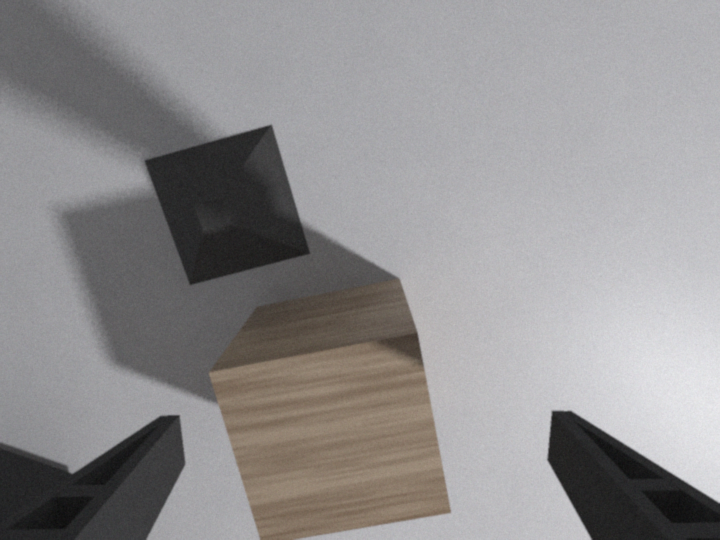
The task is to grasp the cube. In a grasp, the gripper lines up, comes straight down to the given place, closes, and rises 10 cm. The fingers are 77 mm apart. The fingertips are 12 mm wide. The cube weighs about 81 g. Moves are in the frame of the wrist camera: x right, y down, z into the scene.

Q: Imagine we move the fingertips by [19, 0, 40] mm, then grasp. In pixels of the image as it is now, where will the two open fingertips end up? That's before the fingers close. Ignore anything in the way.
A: [300, 388] and [557, 385]

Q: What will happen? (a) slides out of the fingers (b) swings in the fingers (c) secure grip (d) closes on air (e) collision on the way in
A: e
